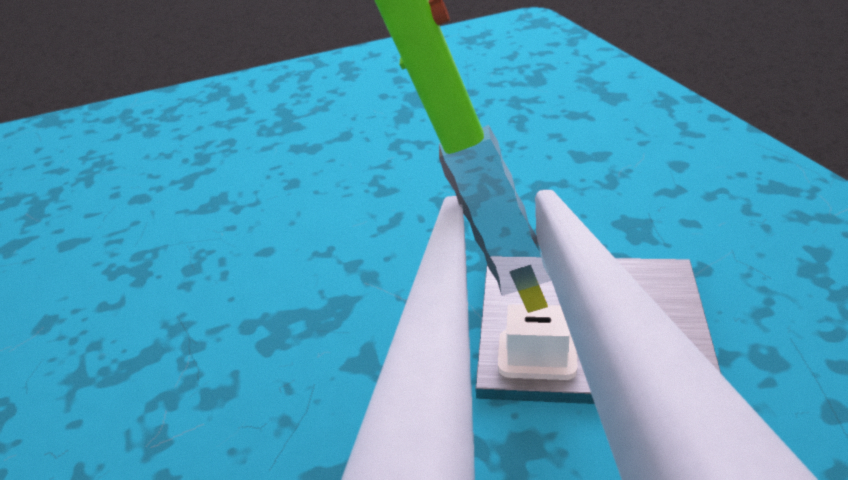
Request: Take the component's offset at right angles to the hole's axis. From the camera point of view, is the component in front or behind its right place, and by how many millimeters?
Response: In front, 1.4 mm
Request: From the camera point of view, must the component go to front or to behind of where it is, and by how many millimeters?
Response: To behind, 1.4 mm
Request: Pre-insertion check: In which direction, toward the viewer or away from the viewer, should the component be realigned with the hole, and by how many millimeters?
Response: Away from the viewer, 1.4 mm
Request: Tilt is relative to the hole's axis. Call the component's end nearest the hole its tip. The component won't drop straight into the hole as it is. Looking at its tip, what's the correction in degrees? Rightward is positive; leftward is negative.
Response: -18°
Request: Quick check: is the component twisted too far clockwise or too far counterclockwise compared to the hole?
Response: counterclockwise
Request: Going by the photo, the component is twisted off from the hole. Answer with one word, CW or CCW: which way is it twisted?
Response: CCW
